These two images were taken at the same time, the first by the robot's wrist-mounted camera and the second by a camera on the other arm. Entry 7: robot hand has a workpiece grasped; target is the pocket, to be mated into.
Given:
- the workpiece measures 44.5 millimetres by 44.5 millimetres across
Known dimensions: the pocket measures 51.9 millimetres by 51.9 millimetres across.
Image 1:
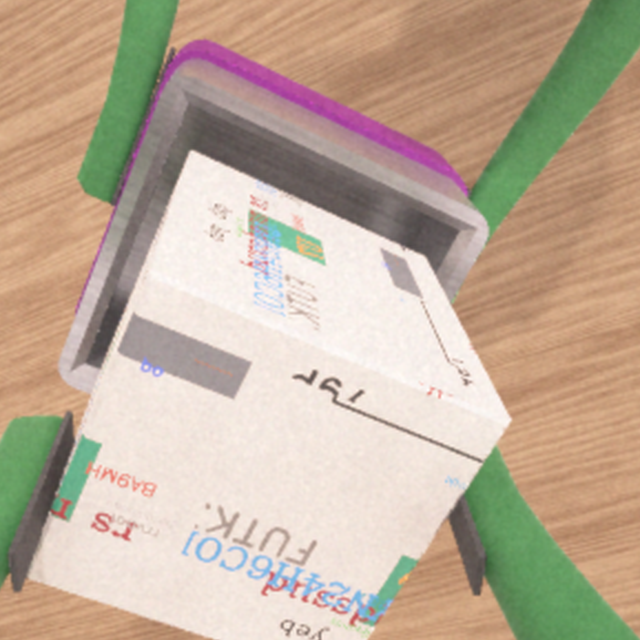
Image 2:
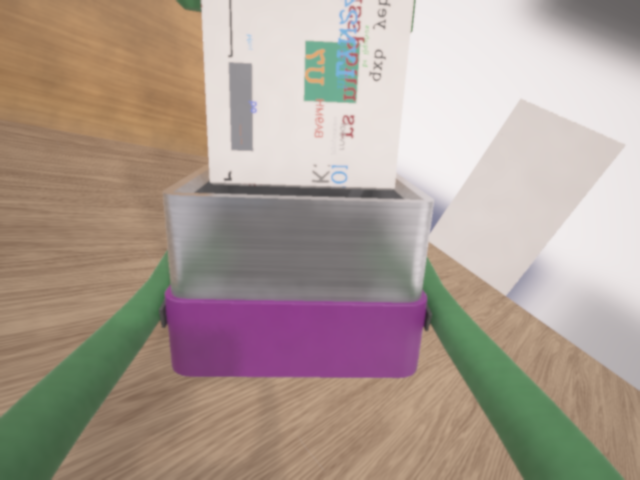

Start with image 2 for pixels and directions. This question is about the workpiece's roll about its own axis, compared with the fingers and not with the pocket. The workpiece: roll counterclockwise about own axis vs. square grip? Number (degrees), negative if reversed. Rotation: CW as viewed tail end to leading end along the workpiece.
-23
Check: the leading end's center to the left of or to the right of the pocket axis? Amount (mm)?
Right, 0.6 mm
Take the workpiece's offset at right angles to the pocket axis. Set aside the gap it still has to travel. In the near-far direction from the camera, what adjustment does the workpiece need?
Move it nearer the camera.
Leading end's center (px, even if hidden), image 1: [258, 314]
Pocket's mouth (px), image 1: [267, 303]
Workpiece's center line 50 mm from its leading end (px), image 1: [257, 458]
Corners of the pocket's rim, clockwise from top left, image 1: [187, 105], [462, 233], [332, 464], [82, 368]
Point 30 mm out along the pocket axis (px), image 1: [269, 375]
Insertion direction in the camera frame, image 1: [-0.03, -0.45, 0.89]
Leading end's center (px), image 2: [303, 173]
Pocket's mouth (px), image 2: [301, 175]
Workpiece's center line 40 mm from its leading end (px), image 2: [307, 21]
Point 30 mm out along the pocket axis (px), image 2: [304, 62]
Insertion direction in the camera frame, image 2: [-0.04, 0.95, 0.32]
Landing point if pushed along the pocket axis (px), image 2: [303, 174]
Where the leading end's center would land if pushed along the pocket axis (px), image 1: [258, 313]
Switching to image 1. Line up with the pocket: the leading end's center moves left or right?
Right
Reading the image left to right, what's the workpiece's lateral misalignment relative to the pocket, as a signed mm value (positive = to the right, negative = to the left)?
-1.6 mm
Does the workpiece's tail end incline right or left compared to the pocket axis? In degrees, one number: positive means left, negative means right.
0
